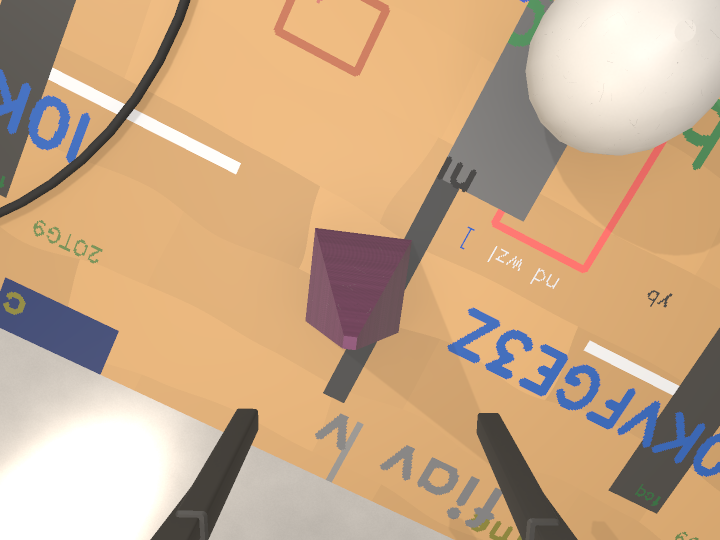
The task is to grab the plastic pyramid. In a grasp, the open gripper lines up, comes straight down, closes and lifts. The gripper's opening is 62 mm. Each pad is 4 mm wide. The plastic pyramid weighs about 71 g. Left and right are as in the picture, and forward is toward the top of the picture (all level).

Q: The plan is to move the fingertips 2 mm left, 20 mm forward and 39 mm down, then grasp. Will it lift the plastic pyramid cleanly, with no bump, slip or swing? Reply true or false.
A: true

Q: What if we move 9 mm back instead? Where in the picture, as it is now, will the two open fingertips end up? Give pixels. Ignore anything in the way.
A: (260, 449) and (475, 453)

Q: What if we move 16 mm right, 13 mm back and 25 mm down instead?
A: (325, 418) and (506, 421)
